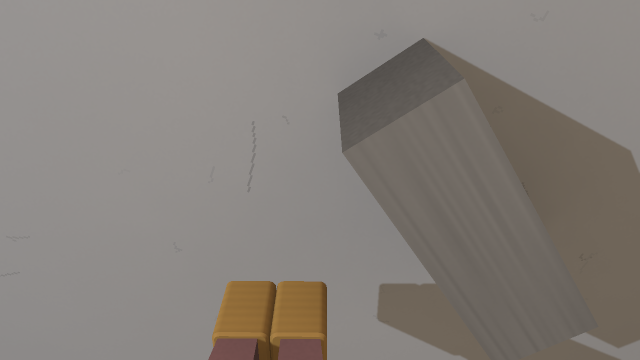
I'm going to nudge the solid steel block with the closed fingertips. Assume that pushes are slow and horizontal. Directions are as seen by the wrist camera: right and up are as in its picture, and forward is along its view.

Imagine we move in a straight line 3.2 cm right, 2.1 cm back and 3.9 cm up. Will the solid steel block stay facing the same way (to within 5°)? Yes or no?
No
